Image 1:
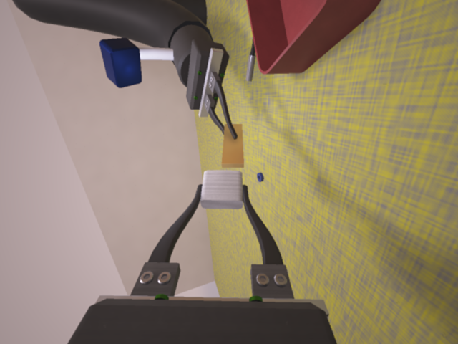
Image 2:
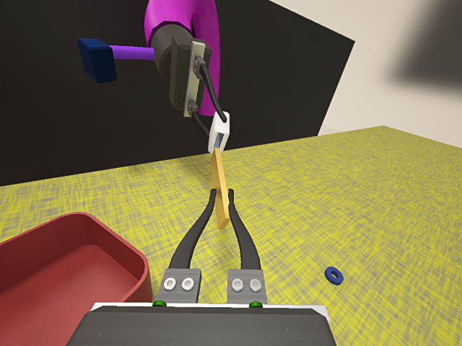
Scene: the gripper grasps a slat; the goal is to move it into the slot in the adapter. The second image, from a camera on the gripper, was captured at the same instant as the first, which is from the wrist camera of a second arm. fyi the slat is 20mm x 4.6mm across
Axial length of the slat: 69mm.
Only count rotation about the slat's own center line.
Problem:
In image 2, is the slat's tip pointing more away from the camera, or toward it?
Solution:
away
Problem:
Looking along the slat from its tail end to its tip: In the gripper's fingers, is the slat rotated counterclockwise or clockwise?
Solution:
clockwise
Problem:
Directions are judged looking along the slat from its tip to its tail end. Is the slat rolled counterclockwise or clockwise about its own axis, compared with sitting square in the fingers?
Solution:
counterclockwise
